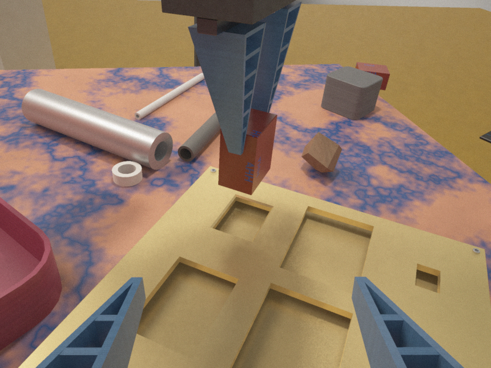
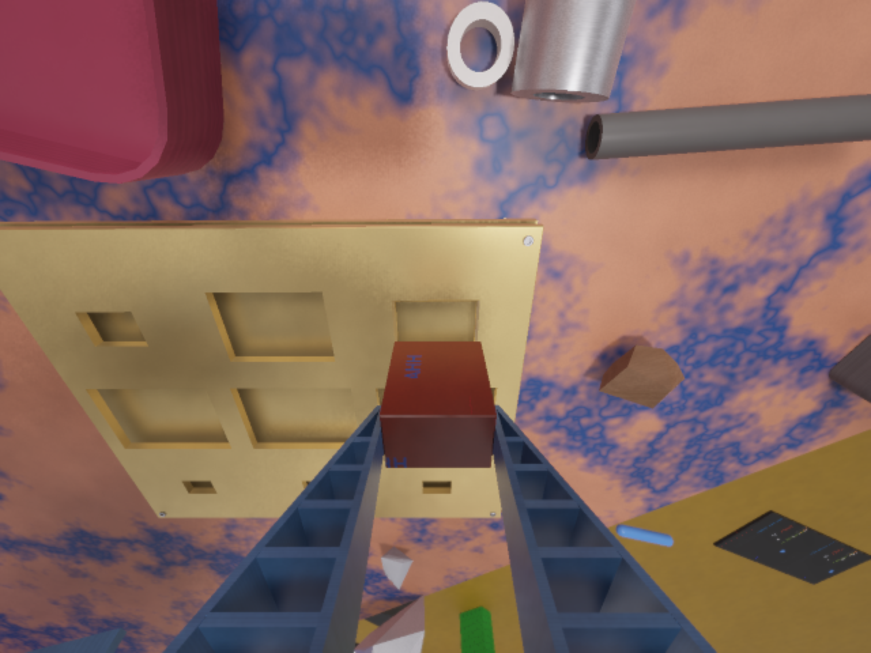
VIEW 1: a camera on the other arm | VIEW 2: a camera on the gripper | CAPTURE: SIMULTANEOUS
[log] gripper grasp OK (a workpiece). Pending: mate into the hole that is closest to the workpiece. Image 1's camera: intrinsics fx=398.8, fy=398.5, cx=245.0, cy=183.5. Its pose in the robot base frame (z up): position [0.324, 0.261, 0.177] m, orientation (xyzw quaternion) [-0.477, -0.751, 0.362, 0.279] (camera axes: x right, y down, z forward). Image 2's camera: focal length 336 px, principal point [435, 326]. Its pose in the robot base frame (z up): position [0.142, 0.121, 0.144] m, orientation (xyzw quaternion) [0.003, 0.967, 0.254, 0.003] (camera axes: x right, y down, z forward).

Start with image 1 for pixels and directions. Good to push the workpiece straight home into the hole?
Yes. It's lined up and straight, so slide it straight in.

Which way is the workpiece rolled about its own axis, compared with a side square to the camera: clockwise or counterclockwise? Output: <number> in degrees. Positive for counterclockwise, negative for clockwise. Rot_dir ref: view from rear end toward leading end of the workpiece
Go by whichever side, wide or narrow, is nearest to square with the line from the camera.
-20
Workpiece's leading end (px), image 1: [245, 177]
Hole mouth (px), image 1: [243, 216]
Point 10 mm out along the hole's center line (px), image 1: [244, 204]
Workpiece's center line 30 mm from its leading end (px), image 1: [249, 132]
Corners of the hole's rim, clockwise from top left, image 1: [236, 195], [271, 206], [251, 240], [212, 226]
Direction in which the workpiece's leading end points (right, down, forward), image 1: [-0.07, 0.81, 0.58]
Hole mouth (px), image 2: [435, 328]
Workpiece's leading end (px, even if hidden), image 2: [437, 364]
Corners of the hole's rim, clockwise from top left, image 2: [394, 302], [477, 302], [474, 352], [397, 352]
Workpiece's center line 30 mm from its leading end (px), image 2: [438, 425]
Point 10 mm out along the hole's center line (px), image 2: [435, 340]
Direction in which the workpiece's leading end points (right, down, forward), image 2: [0.00, -0.49, 0.87]
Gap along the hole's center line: 29.3 mm
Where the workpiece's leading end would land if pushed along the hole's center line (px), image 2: [437, 325]
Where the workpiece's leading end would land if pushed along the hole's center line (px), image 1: [241, 215]
